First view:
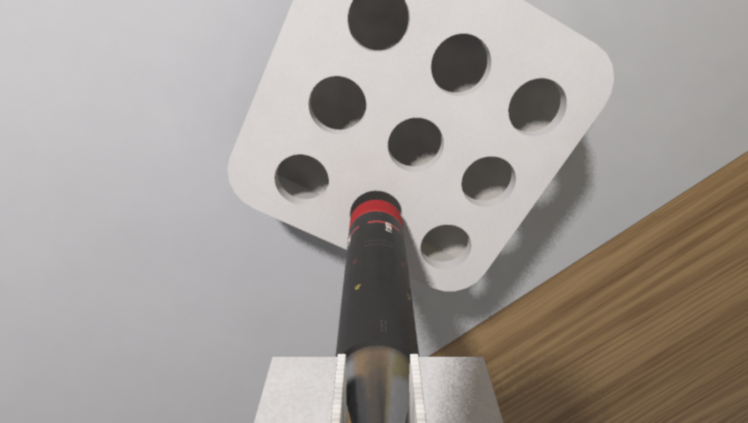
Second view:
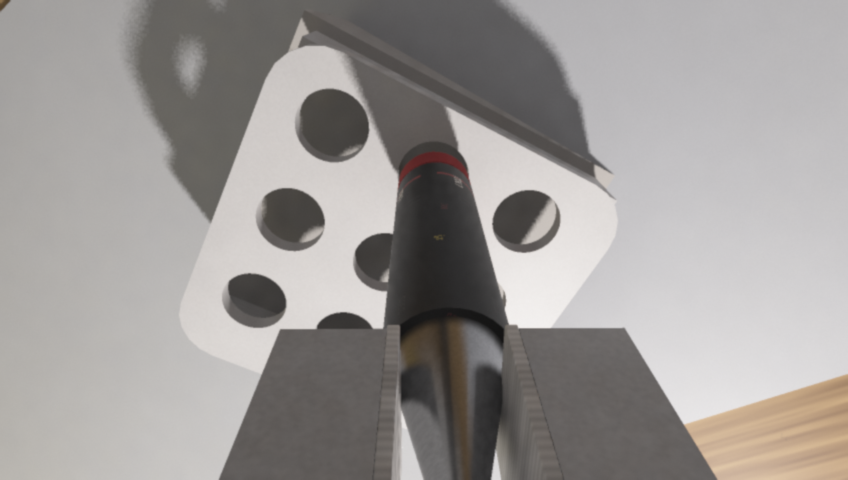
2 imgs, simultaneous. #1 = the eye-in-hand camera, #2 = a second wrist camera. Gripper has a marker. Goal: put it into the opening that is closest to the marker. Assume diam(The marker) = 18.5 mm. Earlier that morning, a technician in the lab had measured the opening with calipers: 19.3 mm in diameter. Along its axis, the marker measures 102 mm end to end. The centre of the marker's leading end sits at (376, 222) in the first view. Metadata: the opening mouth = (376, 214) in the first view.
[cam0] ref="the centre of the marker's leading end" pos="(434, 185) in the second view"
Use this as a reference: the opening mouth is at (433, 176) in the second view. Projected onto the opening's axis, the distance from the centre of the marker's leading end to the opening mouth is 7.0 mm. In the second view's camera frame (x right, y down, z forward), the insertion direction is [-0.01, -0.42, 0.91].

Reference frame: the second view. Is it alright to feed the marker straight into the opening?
Yes. It's lined up and straight, so guide it straight in.
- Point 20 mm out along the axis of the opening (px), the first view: (376, 240)
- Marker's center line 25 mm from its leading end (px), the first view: (376, 258)
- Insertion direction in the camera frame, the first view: [0.00, -0.42, 0.91]
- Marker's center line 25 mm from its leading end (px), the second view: (437, 223)
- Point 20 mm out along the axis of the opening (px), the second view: (435, 203)
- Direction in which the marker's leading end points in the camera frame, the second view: [-0.01, -0.42, 0.91]
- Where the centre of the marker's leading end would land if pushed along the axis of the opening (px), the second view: (433, 176)
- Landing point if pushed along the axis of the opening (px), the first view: (376, 214)
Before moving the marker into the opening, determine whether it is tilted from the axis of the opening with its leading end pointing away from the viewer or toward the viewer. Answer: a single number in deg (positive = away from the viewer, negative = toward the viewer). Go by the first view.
0
